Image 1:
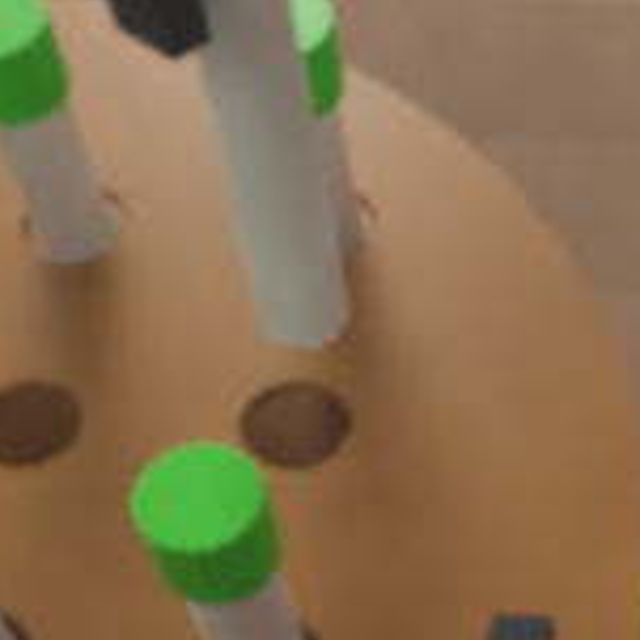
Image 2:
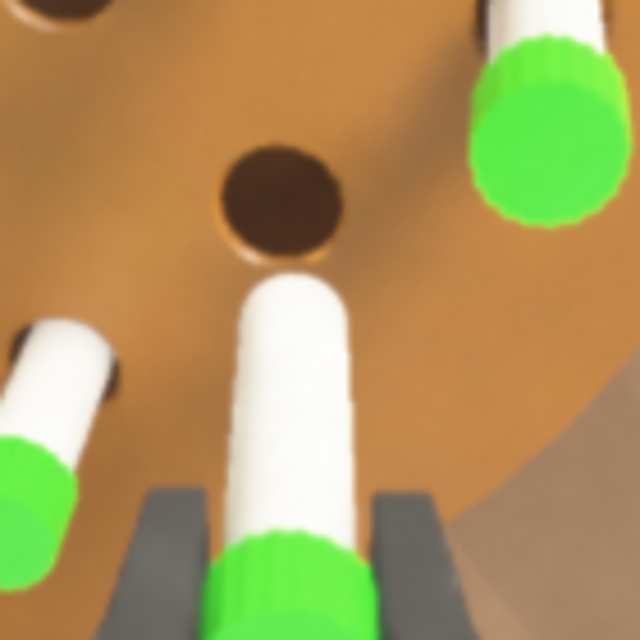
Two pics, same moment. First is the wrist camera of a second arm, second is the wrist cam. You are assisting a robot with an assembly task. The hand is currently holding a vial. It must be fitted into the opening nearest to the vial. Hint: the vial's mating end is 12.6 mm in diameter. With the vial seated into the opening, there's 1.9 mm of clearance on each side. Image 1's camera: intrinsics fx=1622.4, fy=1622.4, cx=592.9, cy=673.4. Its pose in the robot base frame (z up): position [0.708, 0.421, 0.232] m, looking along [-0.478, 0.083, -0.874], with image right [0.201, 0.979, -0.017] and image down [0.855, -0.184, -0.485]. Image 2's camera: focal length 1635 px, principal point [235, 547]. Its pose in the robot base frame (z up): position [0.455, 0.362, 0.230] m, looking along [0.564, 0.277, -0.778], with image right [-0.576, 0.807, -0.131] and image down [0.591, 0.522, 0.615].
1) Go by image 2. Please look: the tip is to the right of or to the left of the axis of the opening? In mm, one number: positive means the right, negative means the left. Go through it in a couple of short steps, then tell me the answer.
Tip at [292, 320], opening at [280, 208]
Gap along the axis ≈ 22.7 mm
Pushed straight in, it lands at [310, 233]
Its miss has a component of 35.4 px to the right
Scale that way ≈ 7.55 px/mm
Offset = 35.4 / 7.55 = 4.7 mm
Answer: 4.7
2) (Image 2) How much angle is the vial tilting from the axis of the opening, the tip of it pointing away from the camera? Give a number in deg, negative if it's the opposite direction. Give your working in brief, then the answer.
If it were straight, the vial would be seen about 31° from end-on
It's seen about 25° from end-on
Its tail end leans 31 - 25 = 6° nearer to the camera, so its tip points further from the camera
Answer: 6
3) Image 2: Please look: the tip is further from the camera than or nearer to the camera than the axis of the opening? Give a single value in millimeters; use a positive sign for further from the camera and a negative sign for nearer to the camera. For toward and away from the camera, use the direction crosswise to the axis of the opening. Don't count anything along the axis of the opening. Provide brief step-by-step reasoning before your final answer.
Image 2: tip at [292, 320], opening at [280, 208]
Image 1: tip at [305, 320], opening at [295, 424]
Let g be the gap along the axis, d the offset away from image 2's camera, and s the offset to the right in image 2
s ≈ 4.7 mm
In image 2 it looks 12.6 mm out along the axis: 0.46 g + 0.89 d - 0.02 s = 12.6
In image 1 it looks 13.6 mm out along the axis: 0.63 g - 0.73 d + 0.26 s = 13.6
Solving: g = 22.6 mm, d = 2.6 mm
Answer: 2.6
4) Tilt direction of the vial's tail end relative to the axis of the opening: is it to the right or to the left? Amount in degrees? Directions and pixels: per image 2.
right, 4°
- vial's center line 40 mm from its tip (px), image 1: [251, 67]
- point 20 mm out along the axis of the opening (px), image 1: [271, 337]
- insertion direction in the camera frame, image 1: [0.02, 0.49, 0.87]
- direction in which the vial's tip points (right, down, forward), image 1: [0.02, 0.60, 0.80]
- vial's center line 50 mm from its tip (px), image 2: [289, 542]
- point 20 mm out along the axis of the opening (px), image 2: [262, 282]
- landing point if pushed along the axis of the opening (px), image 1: [330, 420]
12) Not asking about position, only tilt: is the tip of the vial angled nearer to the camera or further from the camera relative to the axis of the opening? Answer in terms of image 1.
nearer
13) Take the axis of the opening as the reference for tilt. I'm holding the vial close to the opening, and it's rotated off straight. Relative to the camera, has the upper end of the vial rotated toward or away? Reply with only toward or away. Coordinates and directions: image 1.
away
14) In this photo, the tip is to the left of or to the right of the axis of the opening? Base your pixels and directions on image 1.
right
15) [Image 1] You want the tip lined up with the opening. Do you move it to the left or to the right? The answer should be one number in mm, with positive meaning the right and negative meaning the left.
-5.3
